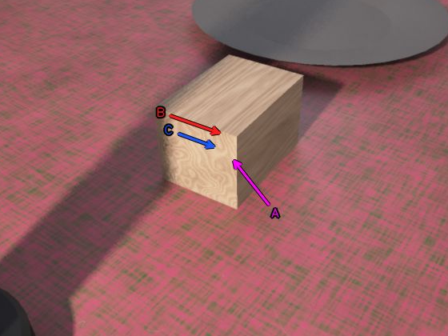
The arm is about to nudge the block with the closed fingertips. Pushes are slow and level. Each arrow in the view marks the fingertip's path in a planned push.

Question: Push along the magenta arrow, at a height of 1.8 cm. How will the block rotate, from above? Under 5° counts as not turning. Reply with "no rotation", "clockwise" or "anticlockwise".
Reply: clockwise
